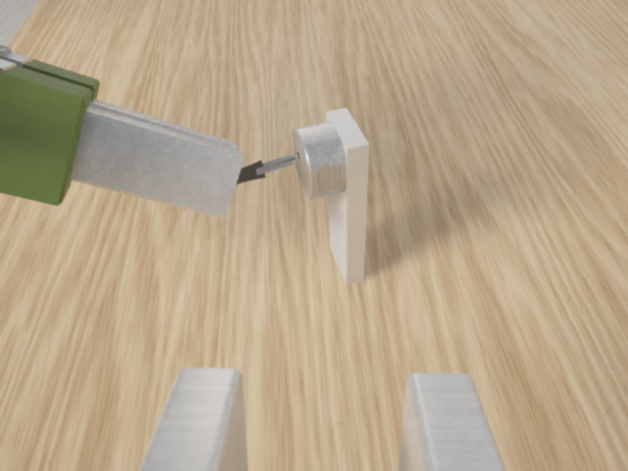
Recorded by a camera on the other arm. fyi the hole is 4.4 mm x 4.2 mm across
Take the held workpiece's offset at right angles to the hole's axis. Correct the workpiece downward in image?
No
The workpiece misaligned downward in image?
Yes
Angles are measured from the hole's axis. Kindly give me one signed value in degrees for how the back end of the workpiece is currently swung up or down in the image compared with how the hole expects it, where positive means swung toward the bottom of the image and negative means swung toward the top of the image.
+5°
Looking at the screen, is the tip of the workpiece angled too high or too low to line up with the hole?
Too high
